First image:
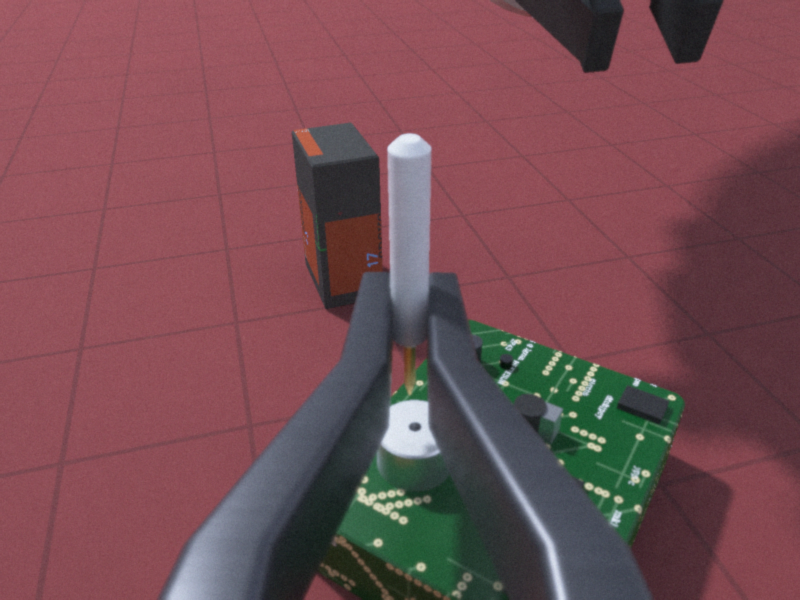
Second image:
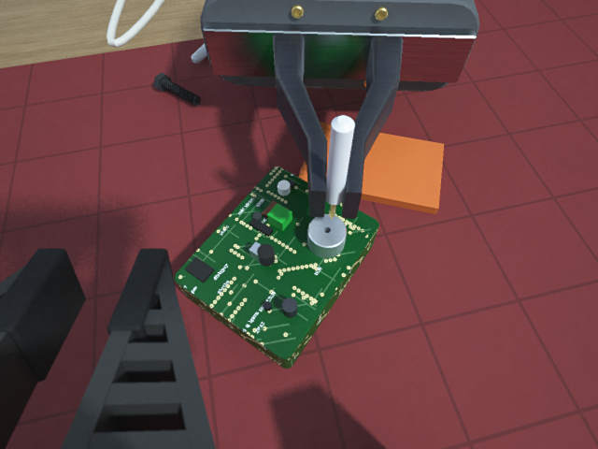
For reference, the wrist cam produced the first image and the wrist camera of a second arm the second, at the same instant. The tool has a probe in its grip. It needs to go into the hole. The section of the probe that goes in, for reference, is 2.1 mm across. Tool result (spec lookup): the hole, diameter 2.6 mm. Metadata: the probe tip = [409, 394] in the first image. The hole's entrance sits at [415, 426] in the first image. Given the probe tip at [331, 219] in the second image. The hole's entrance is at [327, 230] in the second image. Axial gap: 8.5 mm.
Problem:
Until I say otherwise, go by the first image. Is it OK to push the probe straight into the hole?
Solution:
Not yet. Move the probe 1.0 mm right. Then push it straight in.
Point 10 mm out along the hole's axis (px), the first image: [415, 388]
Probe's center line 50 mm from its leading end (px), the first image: [409, 140]
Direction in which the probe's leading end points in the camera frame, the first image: [0.01, 0.81, 0.58]
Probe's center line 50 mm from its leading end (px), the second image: [343, 120]
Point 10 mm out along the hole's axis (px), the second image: [328, 216]
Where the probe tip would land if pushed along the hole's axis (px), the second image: [330, 230]
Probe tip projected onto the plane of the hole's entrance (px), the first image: [409, 426]
